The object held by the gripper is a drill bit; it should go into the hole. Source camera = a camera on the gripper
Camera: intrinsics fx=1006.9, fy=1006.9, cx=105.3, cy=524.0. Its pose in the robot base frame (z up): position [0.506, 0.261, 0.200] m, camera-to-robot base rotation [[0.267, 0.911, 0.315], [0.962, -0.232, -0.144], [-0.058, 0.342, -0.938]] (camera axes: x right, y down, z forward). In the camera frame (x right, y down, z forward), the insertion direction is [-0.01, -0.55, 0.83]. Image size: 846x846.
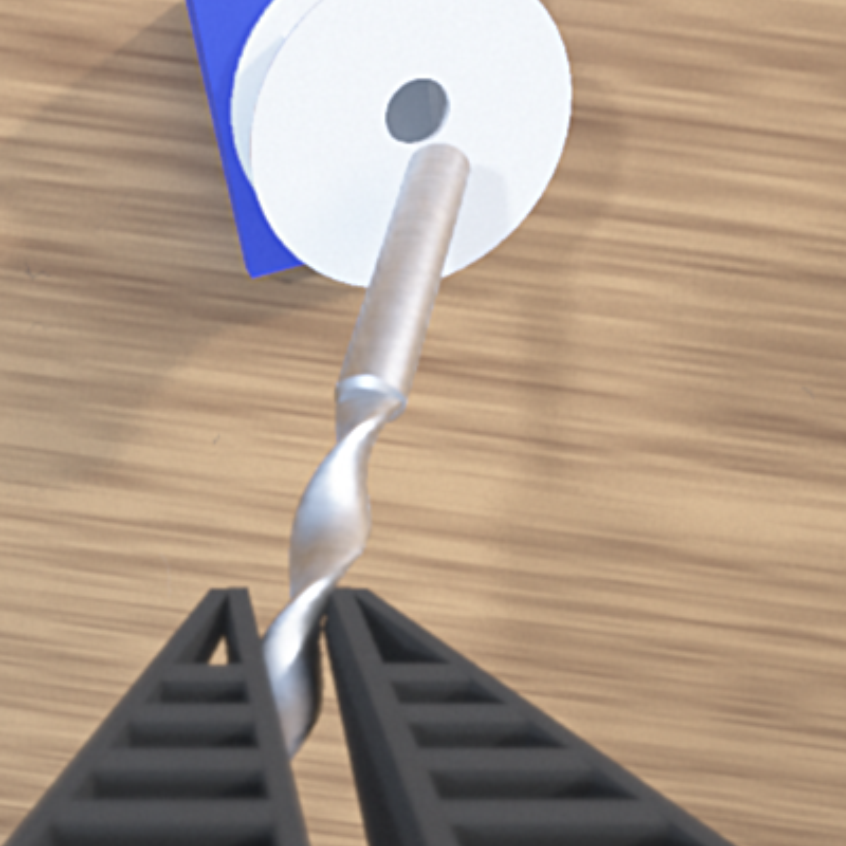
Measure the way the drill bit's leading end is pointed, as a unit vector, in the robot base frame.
[-0.50, 0.46, -0.74]

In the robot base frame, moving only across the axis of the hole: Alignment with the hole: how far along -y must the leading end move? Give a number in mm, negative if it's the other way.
-0.9
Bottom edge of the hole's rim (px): (412, 146)

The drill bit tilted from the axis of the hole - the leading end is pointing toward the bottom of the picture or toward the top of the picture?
Up
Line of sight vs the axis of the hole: 20°
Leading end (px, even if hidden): (439, 164)

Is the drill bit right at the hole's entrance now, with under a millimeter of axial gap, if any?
No

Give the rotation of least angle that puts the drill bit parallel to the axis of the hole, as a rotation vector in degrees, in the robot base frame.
[-27, -18, 7]

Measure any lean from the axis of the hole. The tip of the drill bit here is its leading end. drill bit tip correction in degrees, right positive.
-21

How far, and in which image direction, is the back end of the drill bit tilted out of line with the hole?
21° to the left
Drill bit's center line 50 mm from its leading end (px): (351, 461)

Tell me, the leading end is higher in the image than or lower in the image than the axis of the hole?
Lower

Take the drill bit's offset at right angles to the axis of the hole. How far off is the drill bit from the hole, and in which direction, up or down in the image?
3.9 mm down
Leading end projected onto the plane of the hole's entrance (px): (414, 141)
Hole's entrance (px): (417, 112)
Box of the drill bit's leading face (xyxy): [414, 143, 465, 185]
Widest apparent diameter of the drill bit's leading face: 50 px
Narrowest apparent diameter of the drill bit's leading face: 41 px
